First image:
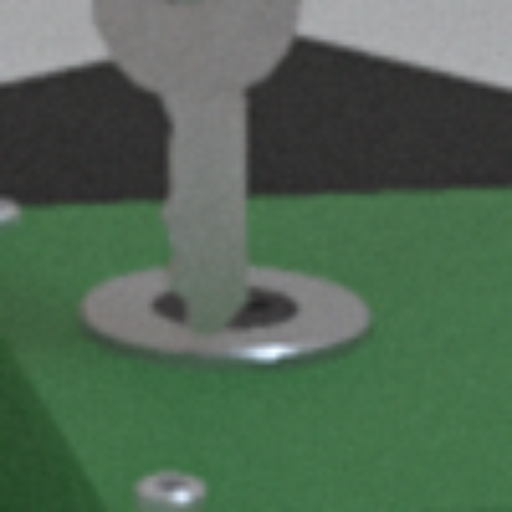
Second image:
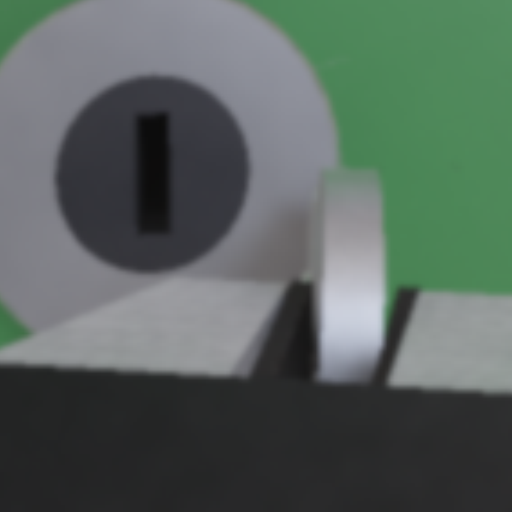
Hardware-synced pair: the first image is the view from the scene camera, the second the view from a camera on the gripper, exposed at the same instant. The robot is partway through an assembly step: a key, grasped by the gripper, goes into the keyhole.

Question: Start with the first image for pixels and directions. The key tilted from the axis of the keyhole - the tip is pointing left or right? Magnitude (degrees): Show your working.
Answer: Tip at [202, 332]
30 mm back along its center line: [196, 13]
If it were straight, that would be at [211, 16]
The difference has a component of 14.8 px left
At about 11.04 px/mm, that's 14.8 / 11.04 = 1.3 mm
Its back end leans asin(1.3 / 30) = 2° that way, so its tip points right
=> 2° right
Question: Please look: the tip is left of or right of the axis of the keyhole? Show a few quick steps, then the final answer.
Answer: Tip at [202, 332], keyhole at [225, 306]
Gap along the axis ≈ 1.6 mm
Pushed straight in, it lands at [202, 348]
Its miss has a component of 21.7 px left
Scale that way ≈ 10.67 px/mm
Offset = 21.7 / 10.67 = 2.0 mm
=> Left
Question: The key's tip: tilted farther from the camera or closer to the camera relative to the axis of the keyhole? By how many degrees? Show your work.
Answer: If it were straight, the key would be seen about 72° from end-on
It's seen about 74° from end-on
Its back end leans 74 - 72 = 2° farther from the camera, so its tip points closer to the camera
=> 2° closer
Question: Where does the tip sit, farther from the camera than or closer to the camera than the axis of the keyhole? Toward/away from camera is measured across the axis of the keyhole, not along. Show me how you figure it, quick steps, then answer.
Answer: Tip at [202, 332], keyhole at [225, 306]
Gap along the axis ≈ 1.6 mm
Pushed straight in, it lands at [202, 348]
Its miss has a component of 42.4 px closer to the camera
Scale that way ≈ 3.26 px/mm
Offset = 42.4 / 3.26 = 13.0 mm
=> Closer
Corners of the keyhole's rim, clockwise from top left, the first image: [178, 304], [266, 300], [272, 308], [184, 312]
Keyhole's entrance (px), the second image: [153, 173]
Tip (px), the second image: [322, 237]
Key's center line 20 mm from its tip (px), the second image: [333, 298]
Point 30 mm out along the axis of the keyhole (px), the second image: [143, 232]
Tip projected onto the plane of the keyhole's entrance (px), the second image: [320, 234]
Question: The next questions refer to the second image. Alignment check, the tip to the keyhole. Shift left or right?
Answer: Left
